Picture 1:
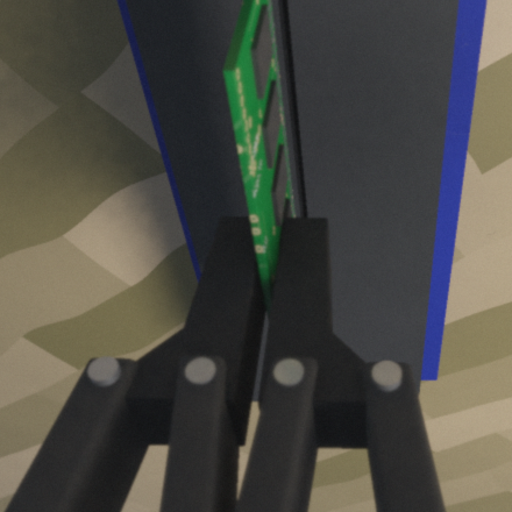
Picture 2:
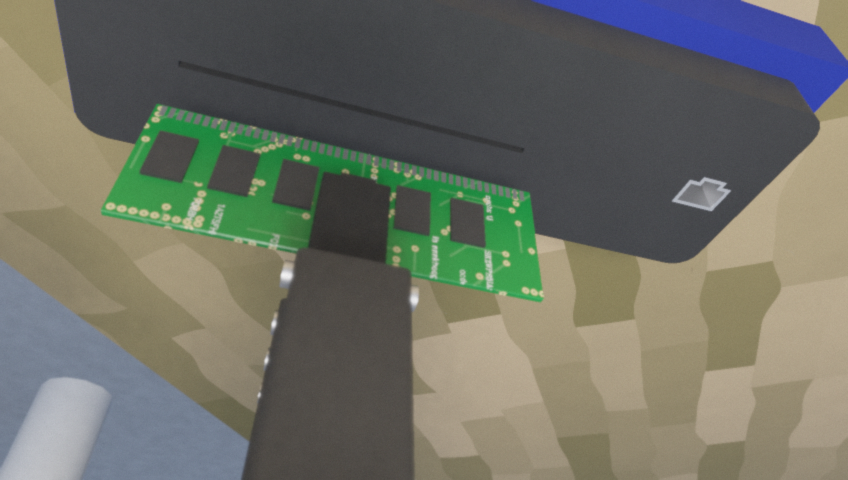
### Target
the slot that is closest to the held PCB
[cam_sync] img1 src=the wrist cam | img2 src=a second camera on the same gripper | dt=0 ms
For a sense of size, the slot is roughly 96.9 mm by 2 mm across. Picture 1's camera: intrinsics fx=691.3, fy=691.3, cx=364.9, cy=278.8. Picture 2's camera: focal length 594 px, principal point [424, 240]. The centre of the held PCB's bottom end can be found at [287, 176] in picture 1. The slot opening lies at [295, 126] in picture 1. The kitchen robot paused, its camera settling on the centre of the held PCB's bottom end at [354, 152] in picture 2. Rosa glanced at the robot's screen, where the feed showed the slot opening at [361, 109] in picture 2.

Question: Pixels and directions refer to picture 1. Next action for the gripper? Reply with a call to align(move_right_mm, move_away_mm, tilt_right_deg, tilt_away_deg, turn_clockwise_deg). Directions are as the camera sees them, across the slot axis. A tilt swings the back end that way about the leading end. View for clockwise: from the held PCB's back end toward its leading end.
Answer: align(0.1, 0.0, 0, 0, 0)
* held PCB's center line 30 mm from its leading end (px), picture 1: [272, 278]
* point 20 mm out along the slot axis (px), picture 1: [287, 182]
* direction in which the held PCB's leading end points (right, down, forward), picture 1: [0.02, -0.75, 0.66]
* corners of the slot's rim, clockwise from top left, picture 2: [187, 62], [518, 146], [515, 151], [187, 69]
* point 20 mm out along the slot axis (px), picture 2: [354, 157]
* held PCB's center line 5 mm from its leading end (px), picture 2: [352, 165]
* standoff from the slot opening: 18 mm
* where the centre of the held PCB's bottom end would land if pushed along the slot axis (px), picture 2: [360, 110]
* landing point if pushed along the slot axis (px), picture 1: [294, 126]
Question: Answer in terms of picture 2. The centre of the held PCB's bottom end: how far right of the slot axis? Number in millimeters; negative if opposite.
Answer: 0
